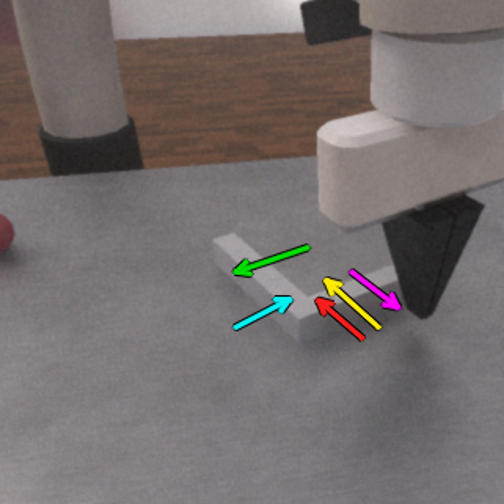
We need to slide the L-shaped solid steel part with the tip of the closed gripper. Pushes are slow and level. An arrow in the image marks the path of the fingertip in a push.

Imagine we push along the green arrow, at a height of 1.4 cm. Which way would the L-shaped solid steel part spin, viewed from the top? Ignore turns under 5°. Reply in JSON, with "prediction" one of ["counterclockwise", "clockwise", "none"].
{"prediction": "counterclockwise"}
